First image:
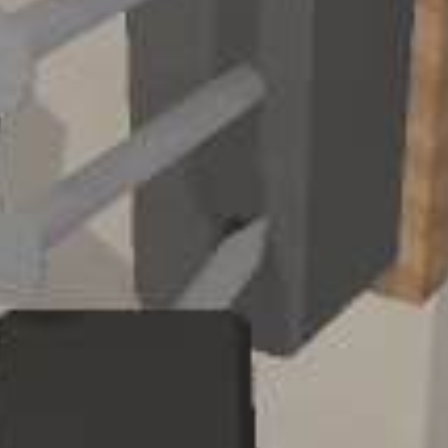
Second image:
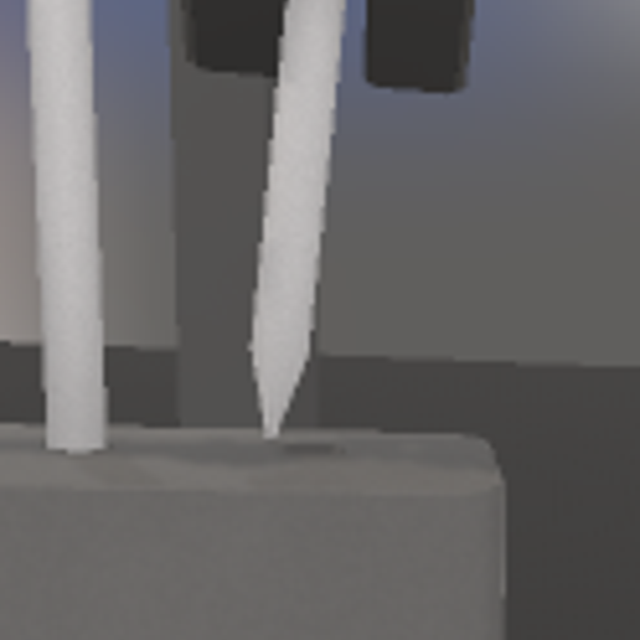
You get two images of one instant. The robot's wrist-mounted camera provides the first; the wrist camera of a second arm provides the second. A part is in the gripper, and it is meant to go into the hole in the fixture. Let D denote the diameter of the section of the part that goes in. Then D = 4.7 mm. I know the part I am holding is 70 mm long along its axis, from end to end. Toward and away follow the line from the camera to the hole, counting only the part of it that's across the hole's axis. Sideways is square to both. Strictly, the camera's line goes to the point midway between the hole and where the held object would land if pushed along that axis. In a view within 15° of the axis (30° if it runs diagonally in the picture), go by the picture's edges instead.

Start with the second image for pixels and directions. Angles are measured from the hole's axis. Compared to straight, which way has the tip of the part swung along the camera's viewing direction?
Toward the camera
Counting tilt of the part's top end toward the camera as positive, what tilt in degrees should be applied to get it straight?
8°
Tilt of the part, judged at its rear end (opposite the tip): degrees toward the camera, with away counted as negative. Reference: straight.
-8°
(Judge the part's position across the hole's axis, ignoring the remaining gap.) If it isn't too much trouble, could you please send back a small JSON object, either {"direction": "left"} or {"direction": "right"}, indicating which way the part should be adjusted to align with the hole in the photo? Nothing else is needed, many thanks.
{"direction": "right"}
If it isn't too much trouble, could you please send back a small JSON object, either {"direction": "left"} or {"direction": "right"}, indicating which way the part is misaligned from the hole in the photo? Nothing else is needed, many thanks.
{"direction": "left"}
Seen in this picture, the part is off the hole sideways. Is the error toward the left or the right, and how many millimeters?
Toward the left, 3.6 mm
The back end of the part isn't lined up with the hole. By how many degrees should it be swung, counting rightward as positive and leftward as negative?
-7°
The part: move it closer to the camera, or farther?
Closer
